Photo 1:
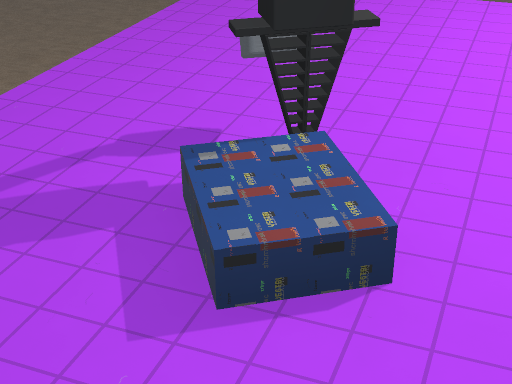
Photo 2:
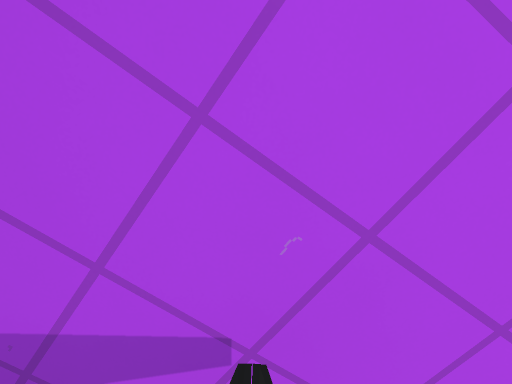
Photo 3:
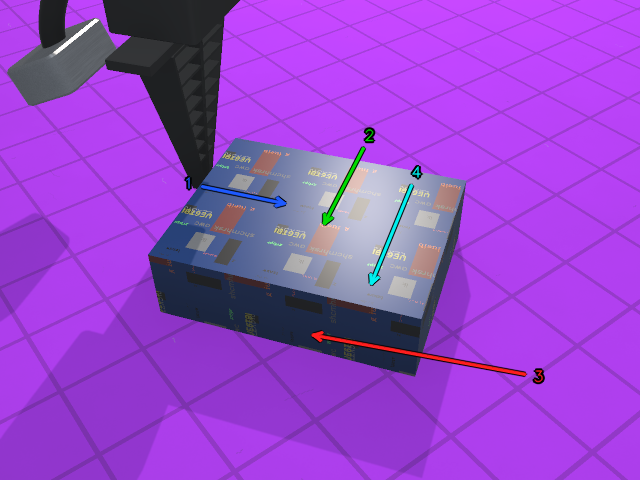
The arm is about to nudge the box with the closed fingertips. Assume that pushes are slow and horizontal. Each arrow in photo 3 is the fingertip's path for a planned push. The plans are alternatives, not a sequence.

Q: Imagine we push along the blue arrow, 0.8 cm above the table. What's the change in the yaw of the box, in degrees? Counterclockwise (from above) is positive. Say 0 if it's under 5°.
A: -12

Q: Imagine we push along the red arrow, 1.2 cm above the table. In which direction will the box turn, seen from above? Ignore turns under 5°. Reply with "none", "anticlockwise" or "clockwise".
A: clockwise

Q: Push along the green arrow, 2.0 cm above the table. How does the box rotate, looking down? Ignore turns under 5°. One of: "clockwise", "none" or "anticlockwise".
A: none
